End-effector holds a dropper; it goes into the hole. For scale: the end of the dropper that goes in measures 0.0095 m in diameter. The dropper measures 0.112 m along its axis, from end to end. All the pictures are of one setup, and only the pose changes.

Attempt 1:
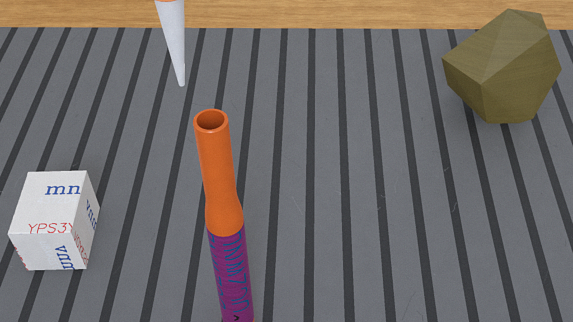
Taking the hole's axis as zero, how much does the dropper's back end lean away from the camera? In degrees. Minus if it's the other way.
-5
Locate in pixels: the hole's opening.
(210, 119)
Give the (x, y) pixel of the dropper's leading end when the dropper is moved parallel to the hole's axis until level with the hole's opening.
(187, 119)
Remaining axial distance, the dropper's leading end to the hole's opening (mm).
16 mm

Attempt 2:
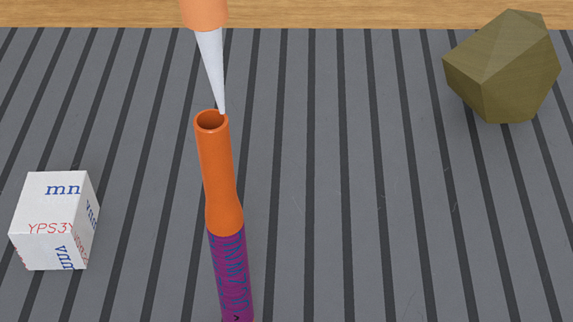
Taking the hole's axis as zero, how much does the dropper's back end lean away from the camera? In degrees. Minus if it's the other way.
0
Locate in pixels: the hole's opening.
(210, 119)
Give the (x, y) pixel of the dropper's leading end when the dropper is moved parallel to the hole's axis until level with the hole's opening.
(222, 115)
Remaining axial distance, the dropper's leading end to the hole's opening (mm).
1 mm

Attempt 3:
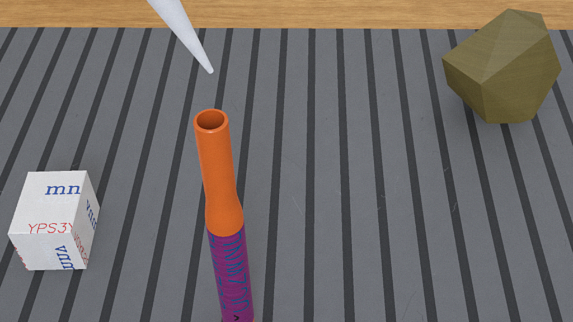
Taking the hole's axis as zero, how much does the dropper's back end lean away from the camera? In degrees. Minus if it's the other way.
-4
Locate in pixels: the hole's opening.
(210, 119)
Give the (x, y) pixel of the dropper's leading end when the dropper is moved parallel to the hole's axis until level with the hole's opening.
(218, 127)
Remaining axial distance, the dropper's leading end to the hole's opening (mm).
26 mm

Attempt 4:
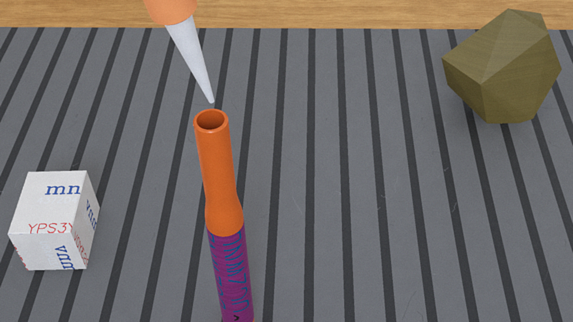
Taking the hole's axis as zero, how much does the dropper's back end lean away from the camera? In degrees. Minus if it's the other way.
-3
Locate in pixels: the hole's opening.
(210, 119)
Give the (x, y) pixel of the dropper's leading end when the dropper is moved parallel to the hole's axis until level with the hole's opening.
(214, 122)
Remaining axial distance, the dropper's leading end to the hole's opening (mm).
10 mm

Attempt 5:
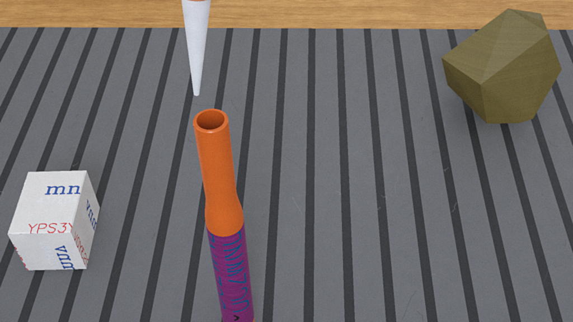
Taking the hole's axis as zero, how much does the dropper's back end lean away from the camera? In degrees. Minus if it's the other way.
2
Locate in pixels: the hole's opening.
(210, 119)
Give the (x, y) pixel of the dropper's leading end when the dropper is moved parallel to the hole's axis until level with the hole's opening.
(200, 119)
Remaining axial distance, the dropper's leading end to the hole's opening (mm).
12 mm

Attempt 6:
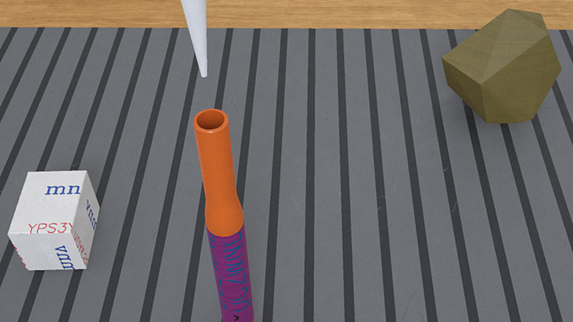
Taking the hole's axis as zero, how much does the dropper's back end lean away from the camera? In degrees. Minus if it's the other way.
0
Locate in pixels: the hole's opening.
(210, 119)
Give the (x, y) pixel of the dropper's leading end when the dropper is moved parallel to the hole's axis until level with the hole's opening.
(210, 119)
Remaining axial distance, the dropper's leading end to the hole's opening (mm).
20 mm

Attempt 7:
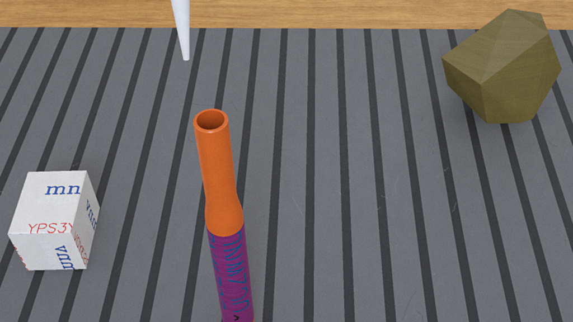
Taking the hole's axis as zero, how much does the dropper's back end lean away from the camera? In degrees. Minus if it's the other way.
13
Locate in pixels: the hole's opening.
(210, 119)
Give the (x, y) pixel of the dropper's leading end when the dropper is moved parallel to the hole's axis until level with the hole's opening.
(197, 125)
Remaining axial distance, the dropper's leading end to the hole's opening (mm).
29 mm

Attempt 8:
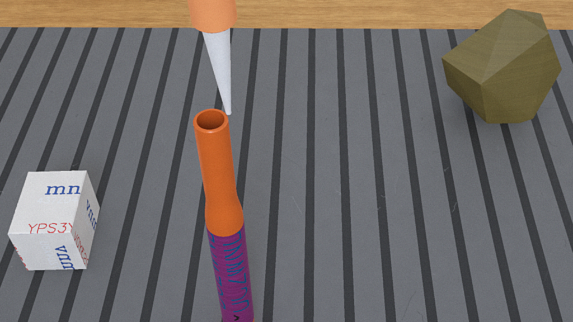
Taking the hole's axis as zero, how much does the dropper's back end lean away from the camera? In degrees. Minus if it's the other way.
0
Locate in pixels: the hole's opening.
(210, 119)
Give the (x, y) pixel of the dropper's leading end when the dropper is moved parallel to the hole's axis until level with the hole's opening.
(228, 113)
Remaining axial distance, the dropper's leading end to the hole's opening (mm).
0 mm
